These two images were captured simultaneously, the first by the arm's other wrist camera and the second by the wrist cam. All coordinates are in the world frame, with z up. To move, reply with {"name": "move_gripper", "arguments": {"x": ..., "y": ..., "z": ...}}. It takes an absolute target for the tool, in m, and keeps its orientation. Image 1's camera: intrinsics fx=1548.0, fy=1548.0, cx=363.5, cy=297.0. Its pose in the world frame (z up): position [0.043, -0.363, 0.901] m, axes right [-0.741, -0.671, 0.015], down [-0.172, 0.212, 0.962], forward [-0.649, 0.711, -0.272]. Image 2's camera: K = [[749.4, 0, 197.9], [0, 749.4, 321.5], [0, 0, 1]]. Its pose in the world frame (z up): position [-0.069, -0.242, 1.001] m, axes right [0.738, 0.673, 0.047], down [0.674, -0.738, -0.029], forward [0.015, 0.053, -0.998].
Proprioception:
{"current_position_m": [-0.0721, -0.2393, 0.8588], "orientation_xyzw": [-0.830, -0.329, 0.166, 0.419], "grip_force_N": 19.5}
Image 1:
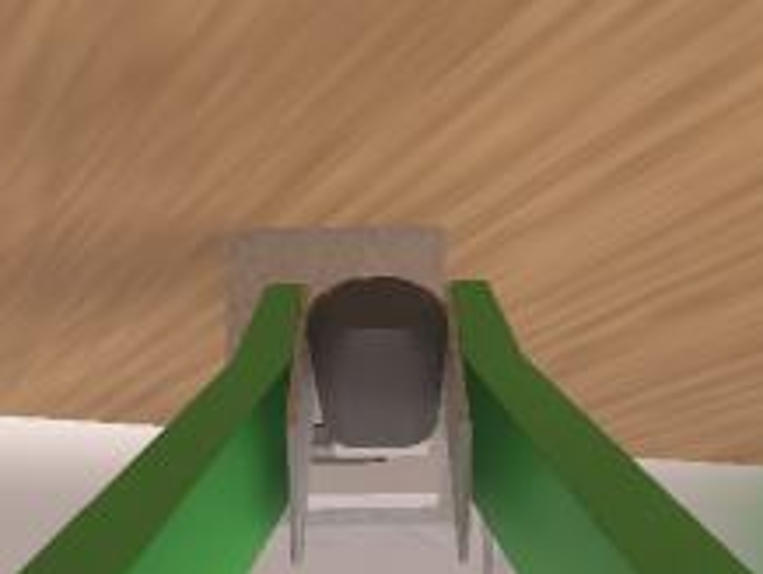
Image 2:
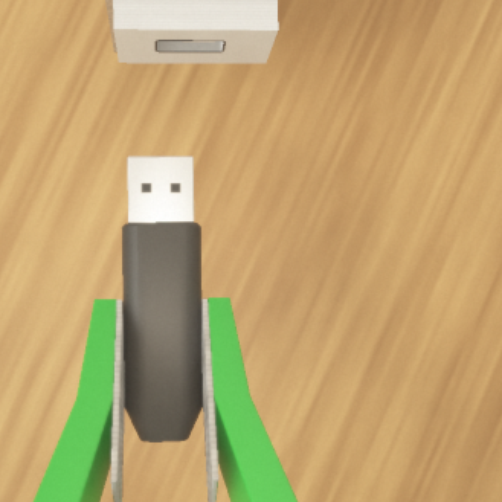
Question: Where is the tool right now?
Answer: [-0.0721, -0.2393, 0.8588]
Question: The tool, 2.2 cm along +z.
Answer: {"name": "move_gripper", "arguments": {"x": -0.0721, "y": -0.2393, "z": 0.8808}}
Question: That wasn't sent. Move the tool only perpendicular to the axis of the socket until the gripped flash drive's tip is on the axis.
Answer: {"name": "move_gripper", "arguments": {"x": -0.0678, "y": -0.2353, "z": 0.8551}}
